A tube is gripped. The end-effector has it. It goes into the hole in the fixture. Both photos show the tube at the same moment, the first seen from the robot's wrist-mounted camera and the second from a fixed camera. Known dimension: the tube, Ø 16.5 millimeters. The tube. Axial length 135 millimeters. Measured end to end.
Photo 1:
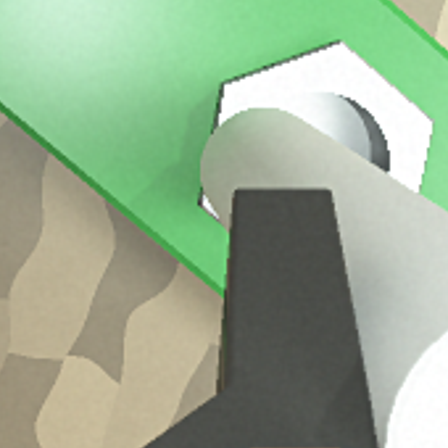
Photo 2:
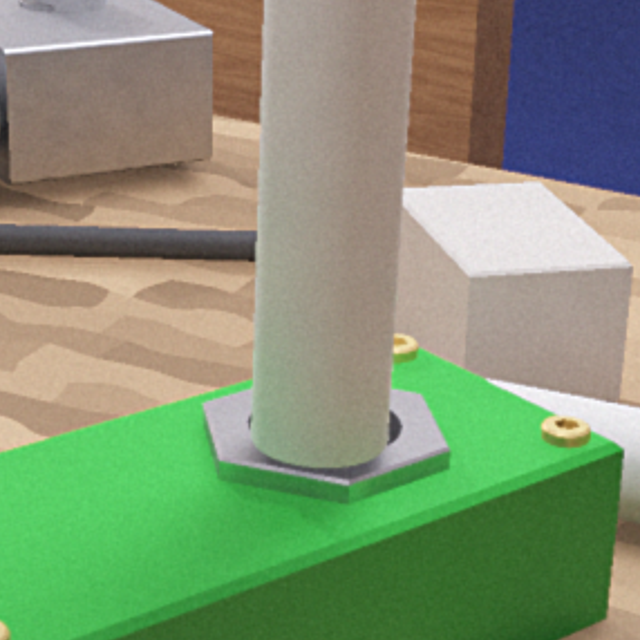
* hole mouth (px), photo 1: (317, 164)
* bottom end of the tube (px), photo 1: (263, 169)
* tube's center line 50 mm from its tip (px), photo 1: (317, 225)
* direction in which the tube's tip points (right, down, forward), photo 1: [0.01, -0.18, 0.98]
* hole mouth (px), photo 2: (325, 424)
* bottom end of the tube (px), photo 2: (319, 437)
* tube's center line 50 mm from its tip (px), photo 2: (338, 29)
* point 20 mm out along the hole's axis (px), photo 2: (330, 273)
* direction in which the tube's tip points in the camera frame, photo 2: [-0.10, 0.88, 0.46]
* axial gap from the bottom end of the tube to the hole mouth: 1.6 mm
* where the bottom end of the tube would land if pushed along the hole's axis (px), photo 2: (319, 449)
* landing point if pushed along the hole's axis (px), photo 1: (261, 168)
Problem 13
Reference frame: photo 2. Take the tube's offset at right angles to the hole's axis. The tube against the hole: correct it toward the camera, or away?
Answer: away
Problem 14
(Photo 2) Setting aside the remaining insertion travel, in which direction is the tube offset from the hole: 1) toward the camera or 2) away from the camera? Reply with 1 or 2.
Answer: 1
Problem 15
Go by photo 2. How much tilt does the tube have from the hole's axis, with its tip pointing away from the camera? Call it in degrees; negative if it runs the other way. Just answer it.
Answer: 0
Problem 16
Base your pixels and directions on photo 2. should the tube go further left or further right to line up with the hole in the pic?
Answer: further right
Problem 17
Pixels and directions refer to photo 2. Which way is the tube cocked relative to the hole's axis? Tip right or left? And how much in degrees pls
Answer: left, 1°
